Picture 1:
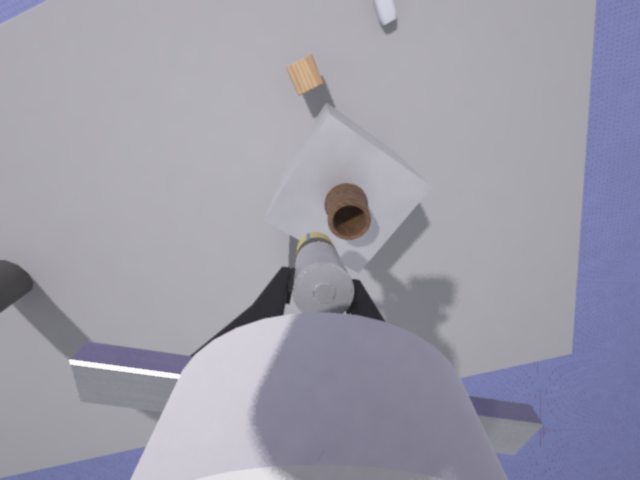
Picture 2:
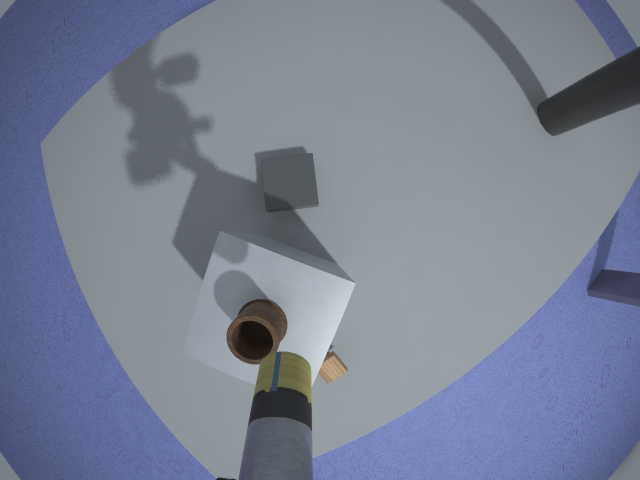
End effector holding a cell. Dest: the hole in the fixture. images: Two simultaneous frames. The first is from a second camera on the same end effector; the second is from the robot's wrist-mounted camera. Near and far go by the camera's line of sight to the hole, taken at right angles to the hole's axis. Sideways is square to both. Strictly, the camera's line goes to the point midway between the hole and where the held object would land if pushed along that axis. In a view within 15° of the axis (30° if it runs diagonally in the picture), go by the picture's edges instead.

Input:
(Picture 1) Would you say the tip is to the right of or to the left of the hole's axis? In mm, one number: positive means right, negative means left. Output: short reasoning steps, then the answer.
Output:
Tip at (315, 249), hole at (349, 221)
Gap along the axis ≈ 41.2 mm
Pushed straight in, it lands at (316, 220)
Its miss has a component of 32.8 px left
Scale that way ≈ 1.44 px/mm
Offset = 32.8 / 1.44 = 22.8 mm
Answer: -22.8
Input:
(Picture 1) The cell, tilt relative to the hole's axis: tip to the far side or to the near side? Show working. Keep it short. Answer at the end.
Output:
If it were straight, the cell would be seen about 30° from end-on
It's seen about 12° from end-on
Its tail end leans 30 - 12 = 18° to the near side, so its tip points to the far side
Answer: Far side
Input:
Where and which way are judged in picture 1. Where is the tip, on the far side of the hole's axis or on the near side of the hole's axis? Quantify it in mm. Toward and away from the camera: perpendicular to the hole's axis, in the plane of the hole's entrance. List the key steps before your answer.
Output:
Picture 1: tip at (315, 249), hole at (349, 221)
Picture 2: tip at (285, 369), hole at (251, 340)
Let g be the gap along the axis, d the offset away from picture 1's camera, and s the offset to the right in picture 1
s ≈ -22.8 mm
In picture 1 it looks 12.1 mm out along the axis: 0.43 g + 0.9 d + 0.12 s = 12.1
In picture 2 it looks 3.6 mm out along the axis: 0.42 g - 0.6 d + 0.68 s = 3.6
Solving: g = 41.0 mm, d = -3.1 mm
Answer: Near side, 3.1 mm
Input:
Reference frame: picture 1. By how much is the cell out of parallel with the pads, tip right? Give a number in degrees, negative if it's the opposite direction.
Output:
1
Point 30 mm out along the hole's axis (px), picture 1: (353, 241)
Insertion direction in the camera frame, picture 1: [0.00, -0.47, 0.88]
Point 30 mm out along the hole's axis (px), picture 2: (238, 363)
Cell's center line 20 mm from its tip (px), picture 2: (281, 408)
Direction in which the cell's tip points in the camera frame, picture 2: [-0.03, -0.32, 0.95]
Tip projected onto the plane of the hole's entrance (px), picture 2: (292, 335)
